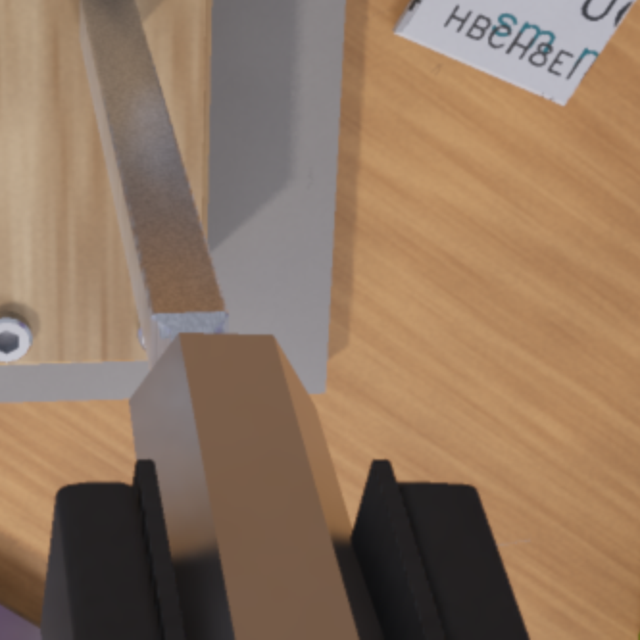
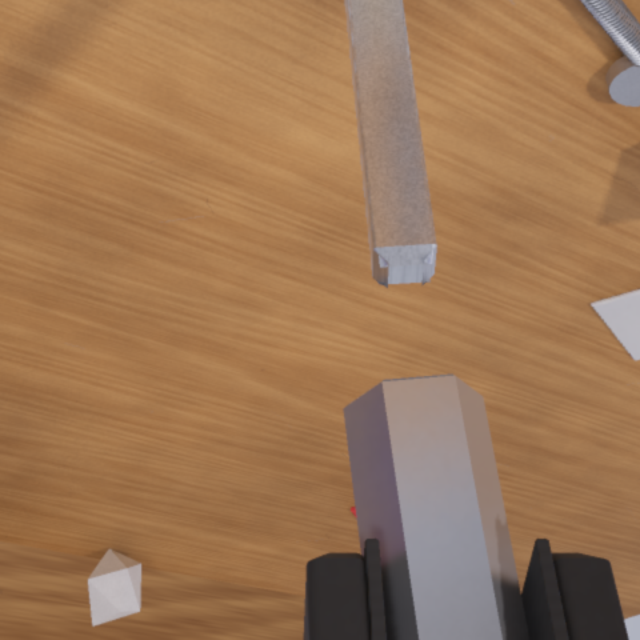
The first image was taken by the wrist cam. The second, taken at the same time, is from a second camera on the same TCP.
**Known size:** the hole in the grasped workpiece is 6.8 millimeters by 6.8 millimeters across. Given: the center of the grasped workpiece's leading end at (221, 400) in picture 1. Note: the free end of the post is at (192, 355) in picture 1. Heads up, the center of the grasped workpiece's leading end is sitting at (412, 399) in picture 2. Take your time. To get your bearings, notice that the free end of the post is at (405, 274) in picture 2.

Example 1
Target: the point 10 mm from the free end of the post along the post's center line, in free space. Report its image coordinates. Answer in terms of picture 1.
(211, 433)
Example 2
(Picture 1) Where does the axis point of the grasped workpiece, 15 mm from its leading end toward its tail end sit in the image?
(248, 530)
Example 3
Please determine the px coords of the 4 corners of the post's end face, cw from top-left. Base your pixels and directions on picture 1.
(160, 330), (224, 328), (223, 381), (160, 382)
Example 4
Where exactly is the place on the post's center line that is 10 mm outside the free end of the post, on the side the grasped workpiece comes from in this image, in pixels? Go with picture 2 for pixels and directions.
(416, 365)
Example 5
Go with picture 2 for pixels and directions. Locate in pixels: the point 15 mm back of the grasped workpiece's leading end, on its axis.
(437, 555)
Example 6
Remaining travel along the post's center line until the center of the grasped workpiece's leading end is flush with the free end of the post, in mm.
11.6 mm
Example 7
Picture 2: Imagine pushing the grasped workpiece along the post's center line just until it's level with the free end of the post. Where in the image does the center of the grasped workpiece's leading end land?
(400, 295)
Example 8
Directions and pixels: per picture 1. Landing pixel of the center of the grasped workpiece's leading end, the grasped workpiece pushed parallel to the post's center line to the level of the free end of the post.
(197, 311)
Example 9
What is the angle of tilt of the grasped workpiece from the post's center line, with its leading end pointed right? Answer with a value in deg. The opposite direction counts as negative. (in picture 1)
2
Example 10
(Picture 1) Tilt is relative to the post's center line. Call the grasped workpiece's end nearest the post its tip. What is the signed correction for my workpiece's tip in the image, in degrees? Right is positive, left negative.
-2°
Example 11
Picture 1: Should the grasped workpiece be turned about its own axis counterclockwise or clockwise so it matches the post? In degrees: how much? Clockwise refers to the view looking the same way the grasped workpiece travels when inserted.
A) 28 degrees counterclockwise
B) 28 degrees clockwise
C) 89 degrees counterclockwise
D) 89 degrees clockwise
B
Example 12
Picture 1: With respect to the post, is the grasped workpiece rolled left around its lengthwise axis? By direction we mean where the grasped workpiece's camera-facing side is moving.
Yes
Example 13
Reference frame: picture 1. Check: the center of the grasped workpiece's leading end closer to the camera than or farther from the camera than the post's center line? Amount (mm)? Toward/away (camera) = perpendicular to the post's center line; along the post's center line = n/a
4.0 mm closer
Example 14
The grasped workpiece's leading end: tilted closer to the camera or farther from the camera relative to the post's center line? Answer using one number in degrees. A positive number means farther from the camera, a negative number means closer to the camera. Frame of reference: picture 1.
4
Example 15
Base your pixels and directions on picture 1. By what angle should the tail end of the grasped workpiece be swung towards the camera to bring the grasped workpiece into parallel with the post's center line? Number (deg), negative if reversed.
-4
